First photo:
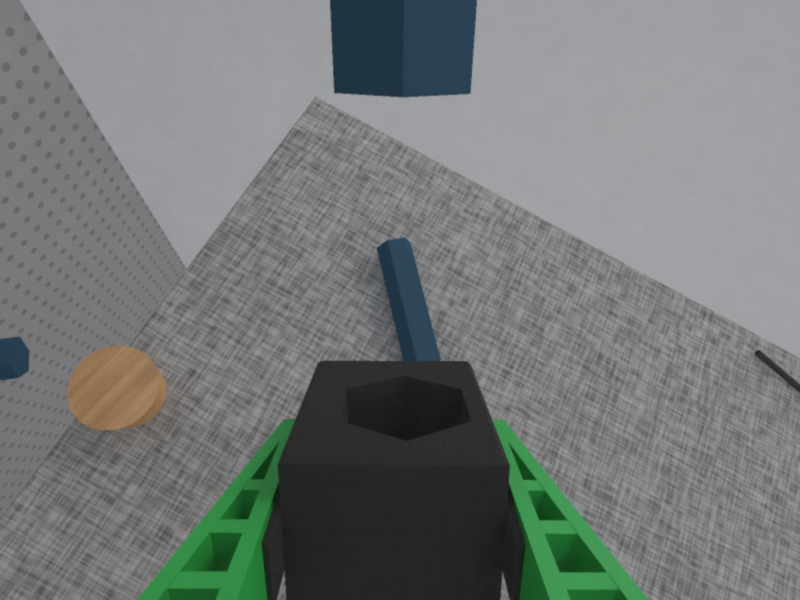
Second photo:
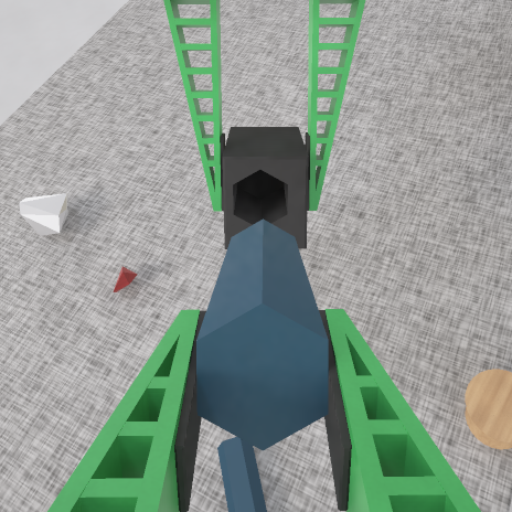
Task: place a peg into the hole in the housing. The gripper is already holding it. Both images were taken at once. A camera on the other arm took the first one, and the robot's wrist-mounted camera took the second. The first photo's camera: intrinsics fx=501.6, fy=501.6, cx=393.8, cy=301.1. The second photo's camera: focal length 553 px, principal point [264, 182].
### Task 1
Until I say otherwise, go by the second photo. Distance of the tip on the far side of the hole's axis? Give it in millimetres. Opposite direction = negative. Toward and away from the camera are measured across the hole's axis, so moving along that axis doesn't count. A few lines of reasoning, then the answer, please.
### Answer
The second photo: tip at [263, 255], hole at [260, 199]
The first photo: tip at [401, 90], hole at [405, 403]
Let g be the gap along the axis, d the offset away from the second photo's camera, and s the offset to the right in the second photo
s ≈ 1.1 mm
In the second photo it looks 19.7 mm out along the axis: 0.32 g + 0.95 d - 0.01 s = 19.7
In the first photo it looks 54.1 mm out along the axis: 0.9 g + 0.44 d - 0.01 s = 54.1
Solving: g = 59.8 mm, d = 0.6 mm
Answer: +0.6
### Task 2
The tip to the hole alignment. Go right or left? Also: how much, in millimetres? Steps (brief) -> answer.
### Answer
Tip at [263, 255], hole at [260, 199]
Gap along the axis ≈ 60.0 mm
Pushed straight in, it lands at [262, 201]
Its miss has a component of 2.3 px right
Scale that way ≈ 2.18 px/mm
Offset = 2.3 / 2.18 = 1.1 mm
Answer: Left, 1.1 mm
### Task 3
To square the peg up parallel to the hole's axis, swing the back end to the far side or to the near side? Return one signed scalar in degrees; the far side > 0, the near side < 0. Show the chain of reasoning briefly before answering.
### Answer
Tip at [263, 255]
50 mm back along its center line: [262, 293]
If it were straight, that would be at [263, 331]
The difference has a component of 36.0 px to the near side
At about 3.33 px/mm, that's 36.0 / 3.33 = 10.8 mm
Its back end leans asin(10.8 / 50) = 12° that way, so its tip points to the far side
Answer: +12
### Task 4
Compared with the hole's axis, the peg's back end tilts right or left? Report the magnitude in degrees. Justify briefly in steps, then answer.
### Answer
Tip at [263, 255]
50 mm back along its center line: [262, 293]
If it were straight, that would be at [263, 331]
The difference has a component of 0.8 px left
At about 3.74 px/mm, that's 0.8 / 3.74 = 0.2 mm
Its back end leans asin(0.2 / 50) = 0° that way
Answer: 0°
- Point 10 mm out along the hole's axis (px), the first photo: [405, 358]
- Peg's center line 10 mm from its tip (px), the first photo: [402, 25]
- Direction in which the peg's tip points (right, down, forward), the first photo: [-0.01, 0.89, 0.46]
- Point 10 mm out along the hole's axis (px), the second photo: [260, 206]
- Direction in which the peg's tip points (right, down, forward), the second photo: [0.00, -0.07, 1.00]
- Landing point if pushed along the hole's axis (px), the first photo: [399, 402]
